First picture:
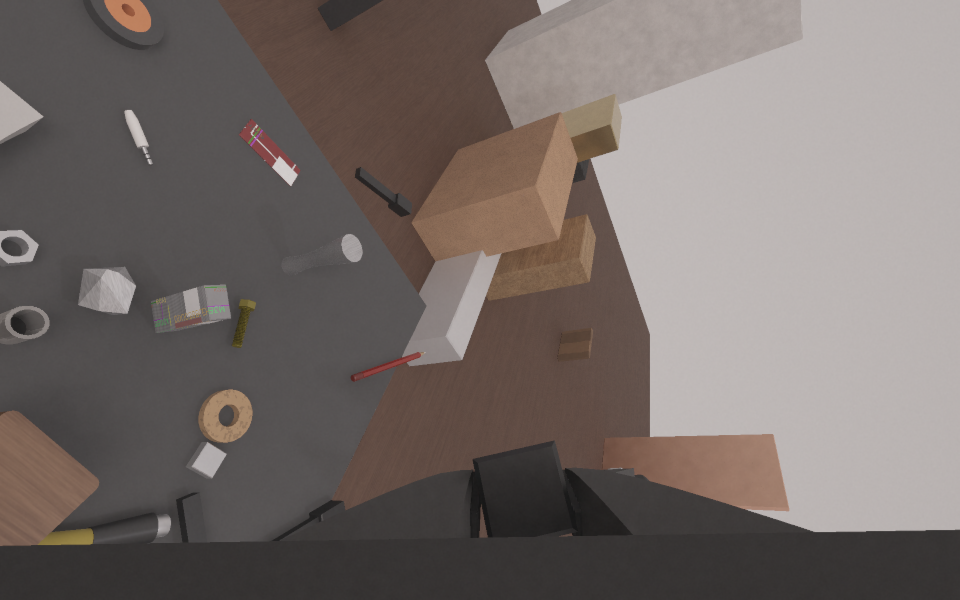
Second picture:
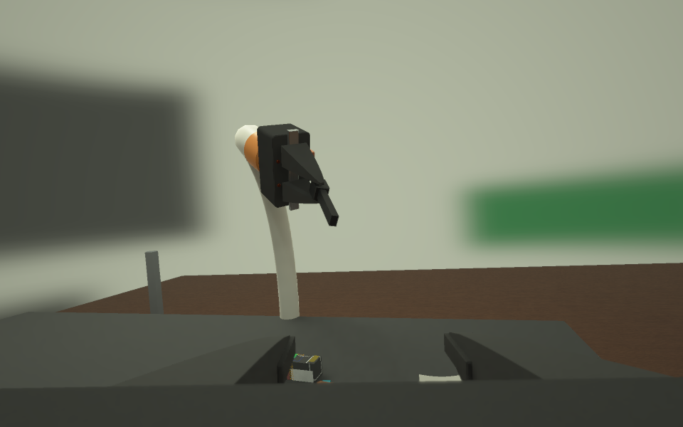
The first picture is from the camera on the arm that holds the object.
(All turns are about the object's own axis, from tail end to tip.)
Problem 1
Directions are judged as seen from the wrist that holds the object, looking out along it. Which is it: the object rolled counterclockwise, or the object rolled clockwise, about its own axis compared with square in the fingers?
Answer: Counterclockwise
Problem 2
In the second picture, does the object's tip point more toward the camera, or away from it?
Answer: Toward
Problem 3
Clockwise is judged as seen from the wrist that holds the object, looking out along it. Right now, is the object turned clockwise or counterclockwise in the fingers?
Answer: Counterclockwise
